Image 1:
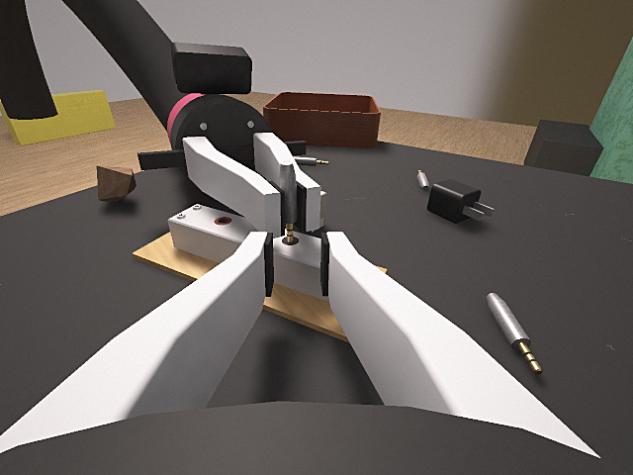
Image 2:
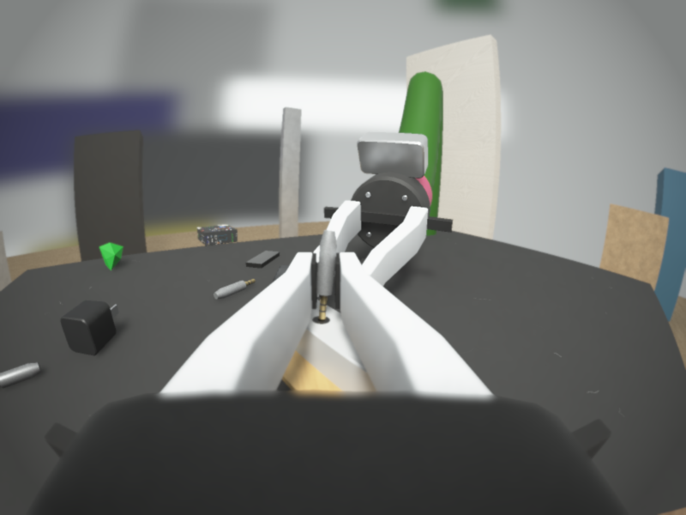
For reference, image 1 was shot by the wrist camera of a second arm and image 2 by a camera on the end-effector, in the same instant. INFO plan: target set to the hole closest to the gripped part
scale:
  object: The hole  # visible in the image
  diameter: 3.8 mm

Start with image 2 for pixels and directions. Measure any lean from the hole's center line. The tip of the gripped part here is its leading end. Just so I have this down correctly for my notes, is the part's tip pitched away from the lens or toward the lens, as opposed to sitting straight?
Toward

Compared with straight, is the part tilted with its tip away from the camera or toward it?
It's tilted with its tip toward the camera.

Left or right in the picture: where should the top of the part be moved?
Left
